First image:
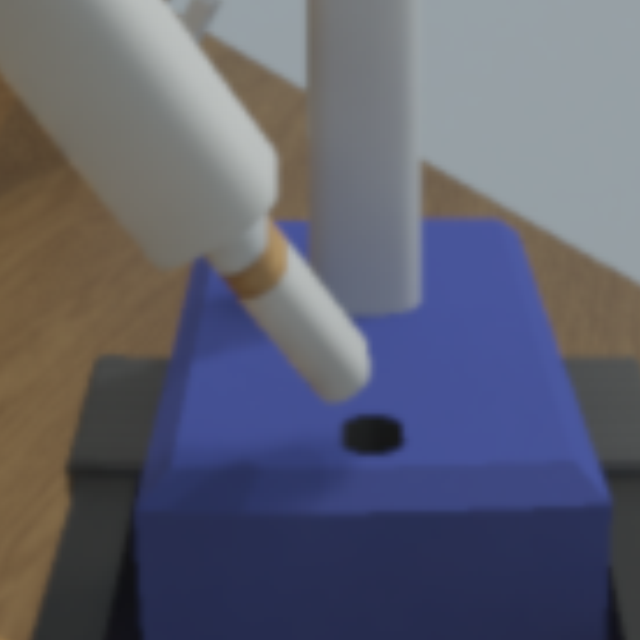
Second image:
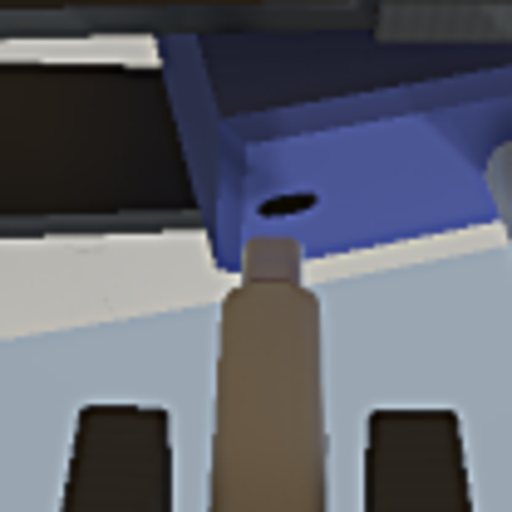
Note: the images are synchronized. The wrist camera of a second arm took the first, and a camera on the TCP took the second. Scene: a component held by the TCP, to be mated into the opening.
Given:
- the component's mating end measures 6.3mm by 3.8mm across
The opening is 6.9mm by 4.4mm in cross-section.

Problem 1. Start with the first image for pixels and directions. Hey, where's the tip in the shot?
(344,371)

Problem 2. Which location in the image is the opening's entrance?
(372,434)

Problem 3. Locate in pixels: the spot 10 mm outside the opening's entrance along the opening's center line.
(371,301)

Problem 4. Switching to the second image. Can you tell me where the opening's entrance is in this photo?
(288,205)

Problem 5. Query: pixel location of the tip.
(272,250)

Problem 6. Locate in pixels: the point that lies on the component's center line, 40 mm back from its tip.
(268,465)

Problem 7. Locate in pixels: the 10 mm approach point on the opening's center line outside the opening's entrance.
(311,281)

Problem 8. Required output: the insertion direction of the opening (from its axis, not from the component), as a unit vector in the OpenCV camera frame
[-0.26, -0.72, 0.64]

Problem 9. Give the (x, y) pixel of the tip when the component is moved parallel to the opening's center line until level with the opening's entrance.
(257,201)

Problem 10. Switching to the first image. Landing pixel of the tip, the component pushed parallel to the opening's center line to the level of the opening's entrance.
(345,456)

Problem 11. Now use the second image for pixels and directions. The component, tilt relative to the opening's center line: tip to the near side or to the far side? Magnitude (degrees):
Far side, 34 degrees

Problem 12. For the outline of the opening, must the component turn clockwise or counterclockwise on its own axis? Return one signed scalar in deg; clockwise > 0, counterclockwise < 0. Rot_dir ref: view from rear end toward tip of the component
-2

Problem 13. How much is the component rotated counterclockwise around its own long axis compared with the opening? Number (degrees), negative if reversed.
-2

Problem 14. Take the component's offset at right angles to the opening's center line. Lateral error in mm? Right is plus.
-3.0 mm

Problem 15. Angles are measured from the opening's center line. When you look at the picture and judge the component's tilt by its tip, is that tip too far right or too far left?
The tip is too far right.

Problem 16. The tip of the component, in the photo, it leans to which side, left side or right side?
right

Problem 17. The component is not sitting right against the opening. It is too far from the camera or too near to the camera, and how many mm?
Too near to the camera, by 2.5 mm.

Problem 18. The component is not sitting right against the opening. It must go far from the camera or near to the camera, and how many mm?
Far from the camera, by 2.5 mm.

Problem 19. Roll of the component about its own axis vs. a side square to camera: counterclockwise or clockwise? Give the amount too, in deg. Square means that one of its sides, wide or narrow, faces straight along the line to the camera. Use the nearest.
Hard to tell from this view: probably between 30 degrees clockwise and 8 degrees counterclockwise. A closer look or another angle would help.

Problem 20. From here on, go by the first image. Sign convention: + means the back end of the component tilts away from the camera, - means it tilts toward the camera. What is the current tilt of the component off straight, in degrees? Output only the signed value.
-17

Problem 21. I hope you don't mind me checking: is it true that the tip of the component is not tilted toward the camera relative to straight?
Yes

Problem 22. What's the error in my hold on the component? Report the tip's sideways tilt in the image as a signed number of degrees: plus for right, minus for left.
31°
